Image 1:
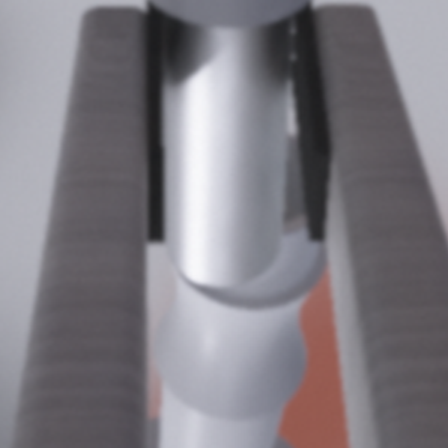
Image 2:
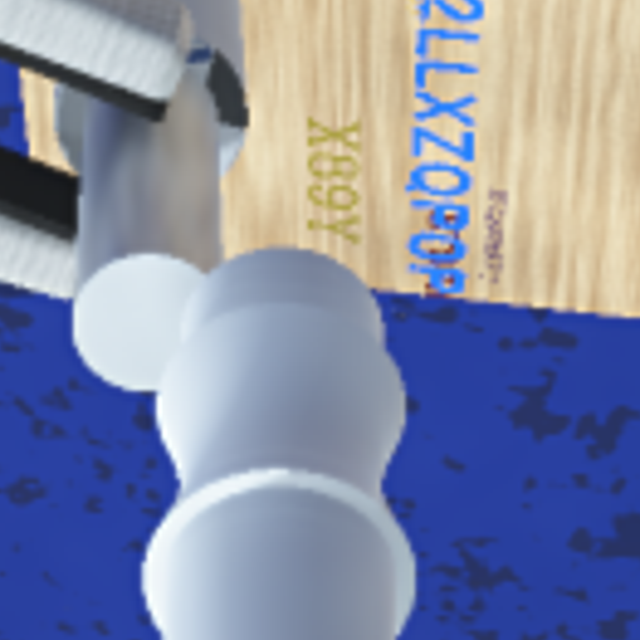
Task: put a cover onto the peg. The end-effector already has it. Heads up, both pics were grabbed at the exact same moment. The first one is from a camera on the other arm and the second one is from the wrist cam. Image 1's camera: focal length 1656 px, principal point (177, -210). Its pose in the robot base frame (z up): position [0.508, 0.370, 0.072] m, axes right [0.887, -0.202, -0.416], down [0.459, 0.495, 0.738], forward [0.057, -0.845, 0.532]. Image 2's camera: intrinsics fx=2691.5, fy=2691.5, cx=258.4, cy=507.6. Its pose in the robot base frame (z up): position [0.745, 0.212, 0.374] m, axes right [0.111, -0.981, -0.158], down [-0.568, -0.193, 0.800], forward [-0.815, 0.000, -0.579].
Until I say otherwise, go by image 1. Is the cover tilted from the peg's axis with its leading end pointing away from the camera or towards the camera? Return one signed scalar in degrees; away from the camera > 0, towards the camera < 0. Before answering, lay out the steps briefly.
Leading end at (257, 177)
50 mm back along its center line: (222, 398)
If it were straight, that would be at (248, 394)
The difference has a component of 6.4 px towards the camera
At about 6.13 px/mm, that's 6.4 / 6.13 = 1.0 mm
Its back end leans asin(1.0 / 50) = 1° that way, so its leading end points away from the camera
So: 1
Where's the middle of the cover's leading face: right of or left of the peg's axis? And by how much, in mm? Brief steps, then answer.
Leading end at (257, 177), peg at (222, 236)
Gap along the axis ≈ 2.8 mm
Pushed straight on, it lands at (258, 163)
Its miss has a component of 33.2 px right
Scale that way ≈ 8.03 px/mm
Offset = 33.2 / 8.03 = 4.1 mm
So: 4.1 mm right
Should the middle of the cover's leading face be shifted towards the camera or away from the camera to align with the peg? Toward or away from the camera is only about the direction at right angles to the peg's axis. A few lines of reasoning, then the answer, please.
Image 1: leading end at (257, 177), peg at (222, 236)
Image 2: leading end at (282, 332), peg at (149, 324)
Let g be the gap along the axis, d the offset away from image 1's camera, and s the offset to the right in image 1
s ≈ 4.1 mm
In image 1 it looks -7.5 mm out along the axis: 0.6 g - 0.8 d + 0.01 s = -7.5
In image 2 it looks 12.2 mm across the axis (right is positive): 0.96 d + 0.29 s = 12.2
Solving: g = 2.7 mm, d = 11.5 mm
So: Towards
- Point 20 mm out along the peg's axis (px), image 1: (220, 331)
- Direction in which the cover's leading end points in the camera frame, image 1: [0.07, -0.79, -0.60]
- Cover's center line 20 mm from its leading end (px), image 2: (281, 455)
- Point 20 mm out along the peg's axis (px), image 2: (149, 432)
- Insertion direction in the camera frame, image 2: [-0.03, -0.53, 0.85]
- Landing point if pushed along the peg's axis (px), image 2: (280, 318)
